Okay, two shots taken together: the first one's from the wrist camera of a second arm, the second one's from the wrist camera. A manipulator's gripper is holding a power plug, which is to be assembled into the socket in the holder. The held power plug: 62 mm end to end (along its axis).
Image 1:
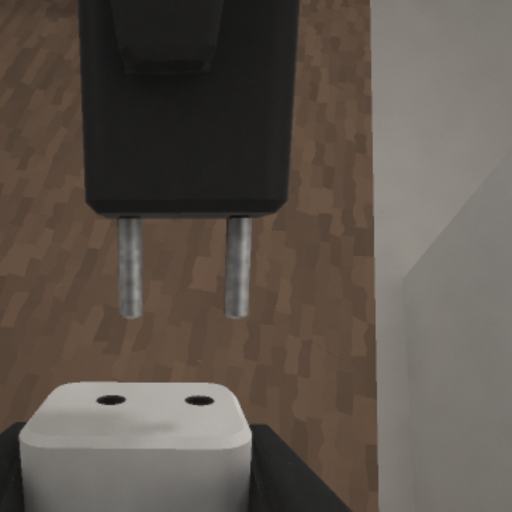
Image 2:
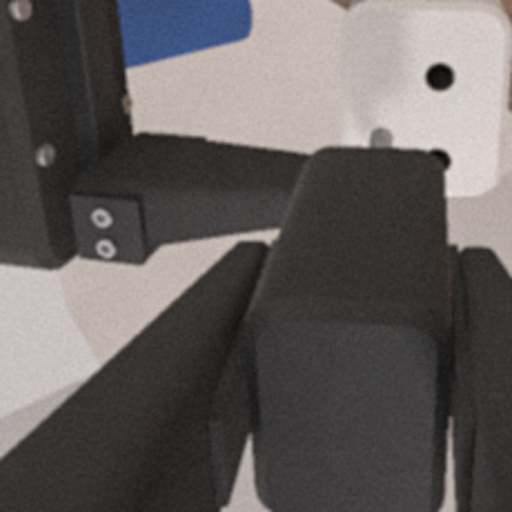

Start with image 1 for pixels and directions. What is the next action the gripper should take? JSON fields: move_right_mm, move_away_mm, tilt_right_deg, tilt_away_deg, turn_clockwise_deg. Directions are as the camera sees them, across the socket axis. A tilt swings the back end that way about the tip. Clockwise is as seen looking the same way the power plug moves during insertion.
{"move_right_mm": -5.5, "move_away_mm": 10.8, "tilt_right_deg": 0, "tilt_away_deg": 0, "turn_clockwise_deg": 0}

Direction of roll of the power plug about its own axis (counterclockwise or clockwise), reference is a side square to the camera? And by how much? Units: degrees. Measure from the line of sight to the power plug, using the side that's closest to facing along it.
2° counterclockwise
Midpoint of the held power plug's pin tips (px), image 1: (183, 316)
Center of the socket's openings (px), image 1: (155, 400)
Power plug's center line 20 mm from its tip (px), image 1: (184, 201)
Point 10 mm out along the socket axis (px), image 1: (155, 355)
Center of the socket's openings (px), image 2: (438, 120)
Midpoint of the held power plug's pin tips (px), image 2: (381, 183)
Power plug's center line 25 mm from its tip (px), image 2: (371, 254)
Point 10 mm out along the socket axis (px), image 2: (439, 138)
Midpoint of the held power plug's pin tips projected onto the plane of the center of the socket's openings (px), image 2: (387, 142)
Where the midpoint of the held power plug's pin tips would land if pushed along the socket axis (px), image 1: (182, 419)
